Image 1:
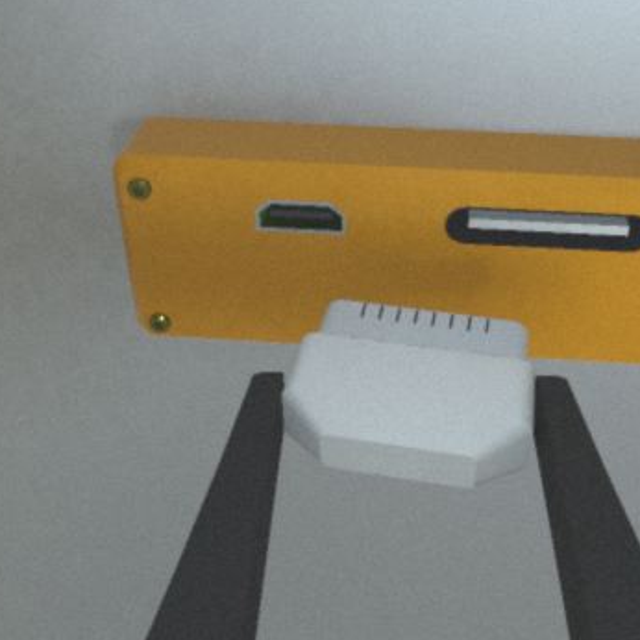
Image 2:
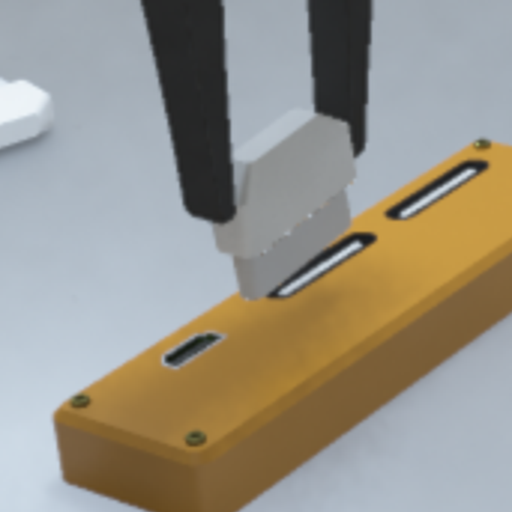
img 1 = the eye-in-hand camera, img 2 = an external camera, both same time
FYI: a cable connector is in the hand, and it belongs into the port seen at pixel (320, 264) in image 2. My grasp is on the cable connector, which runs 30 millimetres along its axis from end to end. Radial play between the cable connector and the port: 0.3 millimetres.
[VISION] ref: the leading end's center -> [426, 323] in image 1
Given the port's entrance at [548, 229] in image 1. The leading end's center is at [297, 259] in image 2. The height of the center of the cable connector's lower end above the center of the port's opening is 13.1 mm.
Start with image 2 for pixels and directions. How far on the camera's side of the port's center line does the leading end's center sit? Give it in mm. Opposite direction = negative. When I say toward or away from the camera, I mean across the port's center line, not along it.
23
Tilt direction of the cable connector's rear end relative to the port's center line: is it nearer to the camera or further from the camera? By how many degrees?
4.5° nearer
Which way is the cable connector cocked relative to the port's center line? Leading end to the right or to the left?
Right
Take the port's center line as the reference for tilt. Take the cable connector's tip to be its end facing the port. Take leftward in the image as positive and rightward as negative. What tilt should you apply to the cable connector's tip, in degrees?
3.9°
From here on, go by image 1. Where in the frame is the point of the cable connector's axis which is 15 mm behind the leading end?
[412, 387]
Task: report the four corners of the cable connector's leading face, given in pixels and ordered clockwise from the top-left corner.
[328, 297], [528, 322], [524, 350], [329, 325]
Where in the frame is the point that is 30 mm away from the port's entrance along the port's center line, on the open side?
[566, 348]
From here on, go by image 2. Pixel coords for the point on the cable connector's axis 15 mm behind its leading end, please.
[285, 197]
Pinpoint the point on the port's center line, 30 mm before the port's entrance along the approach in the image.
[307, 139]
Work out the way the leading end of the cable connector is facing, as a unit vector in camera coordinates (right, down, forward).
[0.14, 0.85, 0.51]
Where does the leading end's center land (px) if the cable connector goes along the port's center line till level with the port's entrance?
[303, 314]
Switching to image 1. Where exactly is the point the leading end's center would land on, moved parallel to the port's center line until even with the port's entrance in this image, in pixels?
[428, 275]
